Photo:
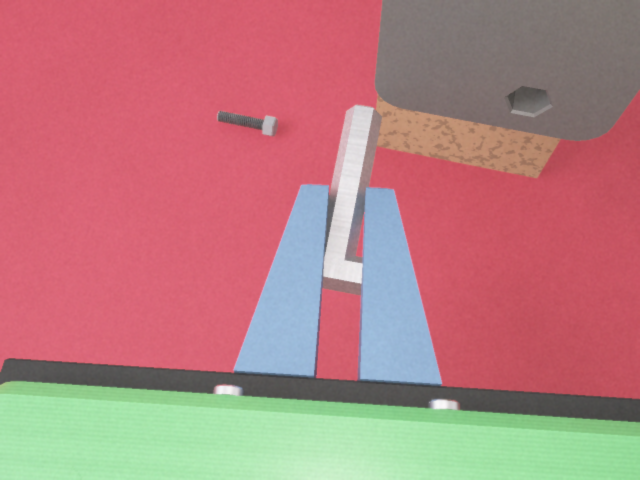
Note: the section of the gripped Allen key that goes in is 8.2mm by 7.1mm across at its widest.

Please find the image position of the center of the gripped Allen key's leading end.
[364, 111]
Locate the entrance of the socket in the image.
[528, 102]
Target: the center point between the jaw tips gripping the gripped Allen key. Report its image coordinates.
[347, 191]
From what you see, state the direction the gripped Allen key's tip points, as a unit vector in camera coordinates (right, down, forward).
[0.20, -0.96, 0.20]
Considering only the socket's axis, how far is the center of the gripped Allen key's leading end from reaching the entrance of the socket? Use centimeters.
0.09 cm
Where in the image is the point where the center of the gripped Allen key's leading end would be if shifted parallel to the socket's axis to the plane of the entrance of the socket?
[365, 108]
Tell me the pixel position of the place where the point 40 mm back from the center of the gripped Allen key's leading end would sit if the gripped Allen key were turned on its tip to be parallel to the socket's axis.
[321, 270]
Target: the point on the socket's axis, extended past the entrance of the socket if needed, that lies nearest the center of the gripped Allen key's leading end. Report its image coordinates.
[527, 105]
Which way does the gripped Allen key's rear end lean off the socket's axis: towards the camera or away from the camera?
Away
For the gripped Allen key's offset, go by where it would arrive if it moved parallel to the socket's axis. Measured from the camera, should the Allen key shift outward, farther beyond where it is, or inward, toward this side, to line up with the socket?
Inward
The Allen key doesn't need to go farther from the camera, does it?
No, it doesn't.
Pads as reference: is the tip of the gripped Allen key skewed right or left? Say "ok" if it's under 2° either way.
Right
